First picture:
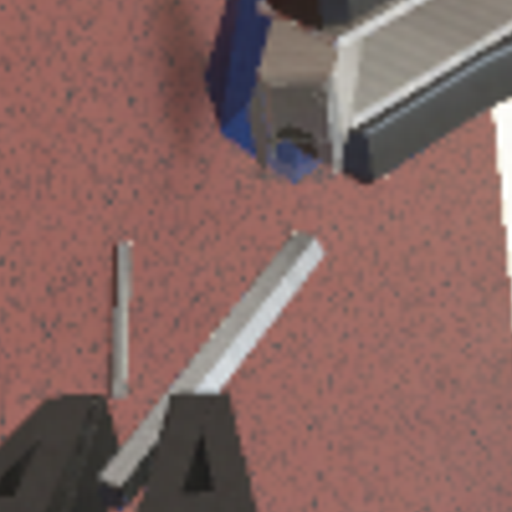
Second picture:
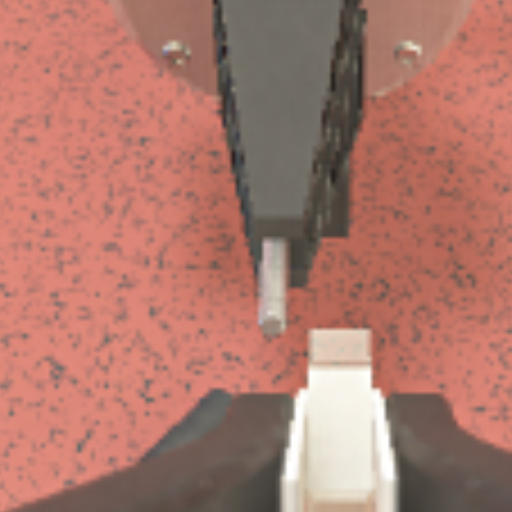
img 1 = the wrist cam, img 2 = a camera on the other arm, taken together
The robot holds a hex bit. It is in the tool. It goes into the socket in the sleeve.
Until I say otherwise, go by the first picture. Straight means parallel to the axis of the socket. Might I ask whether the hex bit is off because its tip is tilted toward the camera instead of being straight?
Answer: Yes

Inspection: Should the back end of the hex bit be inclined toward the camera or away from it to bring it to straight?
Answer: The back end should be inclined 8.6° toward the camera.

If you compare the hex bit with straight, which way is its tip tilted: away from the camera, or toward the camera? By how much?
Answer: Toward the camera, 8.6 degrees

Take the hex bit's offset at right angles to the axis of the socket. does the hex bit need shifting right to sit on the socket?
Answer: no

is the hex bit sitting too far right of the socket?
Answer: yes

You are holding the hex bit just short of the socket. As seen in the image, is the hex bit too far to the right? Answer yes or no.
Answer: Yes

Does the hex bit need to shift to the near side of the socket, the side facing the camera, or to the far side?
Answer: near

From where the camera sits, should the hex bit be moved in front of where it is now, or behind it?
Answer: in front

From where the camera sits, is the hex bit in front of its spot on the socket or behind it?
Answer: behind

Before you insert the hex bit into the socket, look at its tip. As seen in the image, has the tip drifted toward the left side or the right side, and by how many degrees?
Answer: The right side, 20.0 degrees
